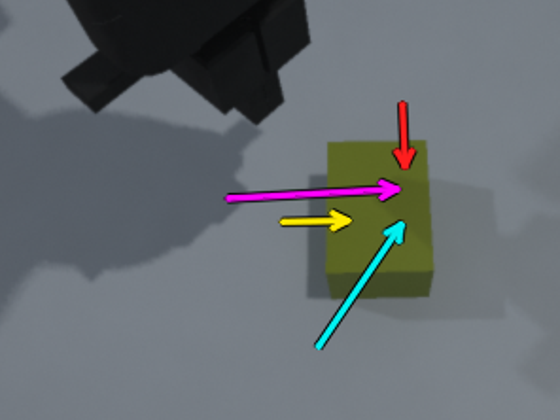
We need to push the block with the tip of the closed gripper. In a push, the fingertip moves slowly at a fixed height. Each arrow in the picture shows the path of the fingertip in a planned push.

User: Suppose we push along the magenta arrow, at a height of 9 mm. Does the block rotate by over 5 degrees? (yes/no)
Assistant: yes
